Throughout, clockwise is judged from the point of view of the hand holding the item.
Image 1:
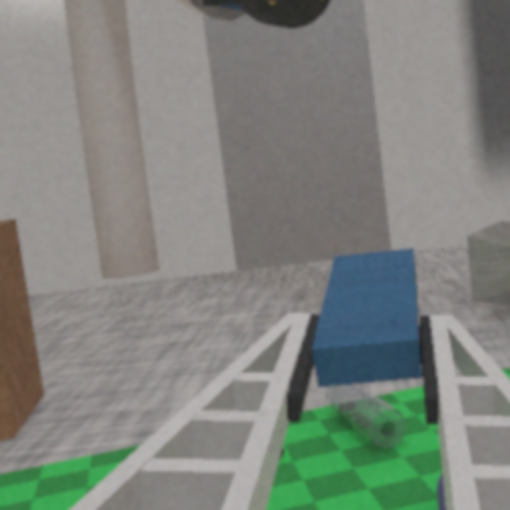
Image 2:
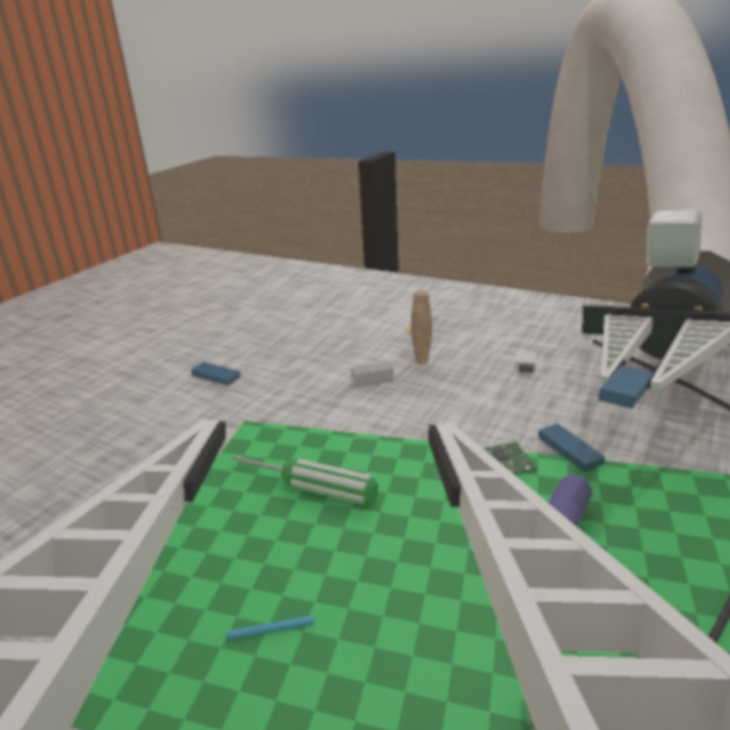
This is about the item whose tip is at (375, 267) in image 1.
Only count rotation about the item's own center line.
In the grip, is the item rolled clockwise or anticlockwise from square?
anticlockwise
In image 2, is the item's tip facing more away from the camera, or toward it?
toward
